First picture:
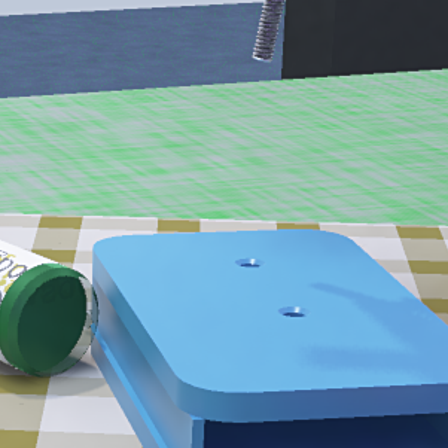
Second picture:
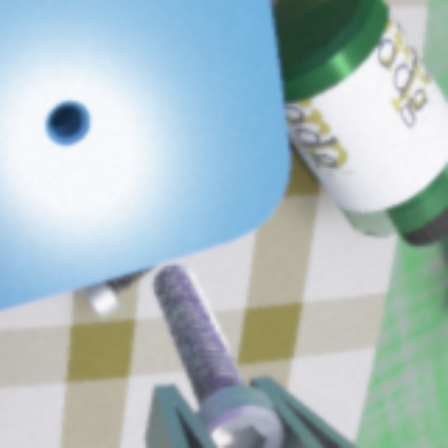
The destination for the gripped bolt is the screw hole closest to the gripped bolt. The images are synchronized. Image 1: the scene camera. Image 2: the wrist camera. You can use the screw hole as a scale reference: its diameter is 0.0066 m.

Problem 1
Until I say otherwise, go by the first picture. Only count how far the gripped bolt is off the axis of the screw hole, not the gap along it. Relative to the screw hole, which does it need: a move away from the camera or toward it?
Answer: toward
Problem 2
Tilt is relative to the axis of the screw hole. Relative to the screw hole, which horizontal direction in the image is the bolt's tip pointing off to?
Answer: Left
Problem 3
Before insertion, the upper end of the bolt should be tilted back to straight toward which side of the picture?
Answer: Left
